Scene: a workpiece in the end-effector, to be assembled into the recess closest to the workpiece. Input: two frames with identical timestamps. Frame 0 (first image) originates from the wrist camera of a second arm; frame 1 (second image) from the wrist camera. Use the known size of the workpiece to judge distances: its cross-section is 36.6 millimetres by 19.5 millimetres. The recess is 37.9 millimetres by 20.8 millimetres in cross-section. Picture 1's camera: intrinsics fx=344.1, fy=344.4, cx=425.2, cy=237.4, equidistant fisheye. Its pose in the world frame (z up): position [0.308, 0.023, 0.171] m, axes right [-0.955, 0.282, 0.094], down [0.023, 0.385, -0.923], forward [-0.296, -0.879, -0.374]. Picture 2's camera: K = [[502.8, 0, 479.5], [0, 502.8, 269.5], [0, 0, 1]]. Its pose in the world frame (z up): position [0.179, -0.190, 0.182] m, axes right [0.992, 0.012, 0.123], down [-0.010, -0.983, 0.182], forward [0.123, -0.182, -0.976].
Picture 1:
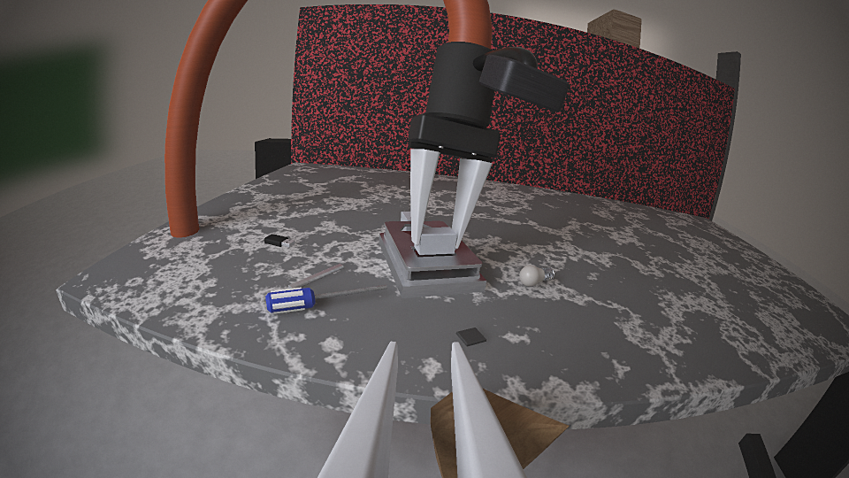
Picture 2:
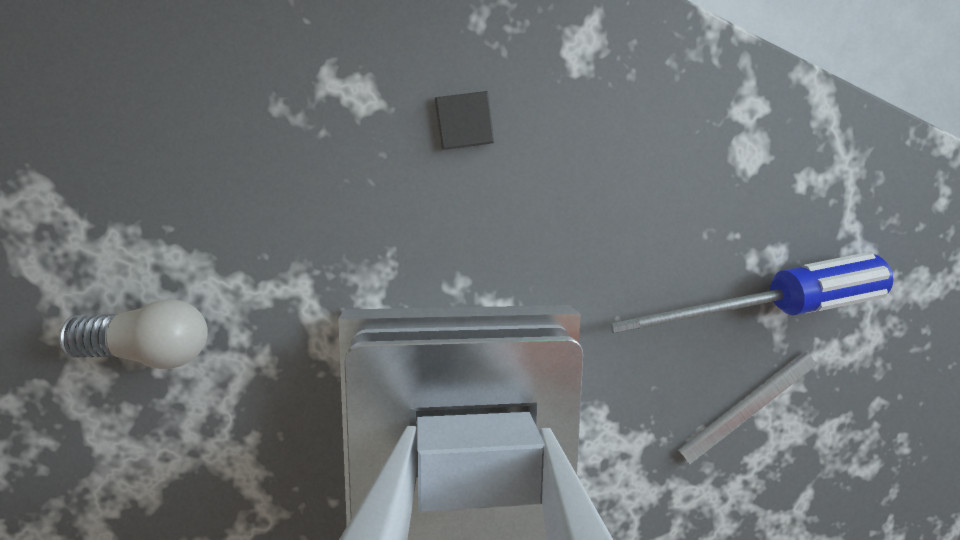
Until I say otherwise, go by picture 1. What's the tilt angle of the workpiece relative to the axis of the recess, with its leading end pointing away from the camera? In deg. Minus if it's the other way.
0
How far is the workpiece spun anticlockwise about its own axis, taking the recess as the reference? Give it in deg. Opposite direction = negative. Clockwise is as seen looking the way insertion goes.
0
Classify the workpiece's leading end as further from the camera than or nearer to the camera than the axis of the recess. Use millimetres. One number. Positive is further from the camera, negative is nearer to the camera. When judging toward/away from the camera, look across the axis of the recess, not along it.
0
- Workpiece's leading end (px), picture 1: (434, 250)
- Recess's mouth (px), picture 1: (433, 251)
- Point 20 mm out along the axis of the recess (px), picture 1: (436, 232)
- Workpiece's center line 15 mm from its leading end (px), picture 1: (435, 237)
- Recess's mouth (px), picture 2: (474, 440)
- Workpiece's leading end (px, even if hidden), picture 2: (473, 440)
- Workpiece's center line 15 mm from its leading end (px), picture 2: (479, 466)
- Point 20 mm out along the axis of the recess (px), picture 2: (481, 475)
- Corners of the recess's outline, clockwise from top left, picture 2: (416, 413), (531, 408), (529, 465), (416, 472)
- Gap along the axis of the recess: 0 mm
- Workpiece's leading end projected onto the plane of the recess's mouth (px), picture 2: (473, 440)
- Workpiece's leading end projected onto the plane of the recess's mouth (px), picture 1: (434, 251)
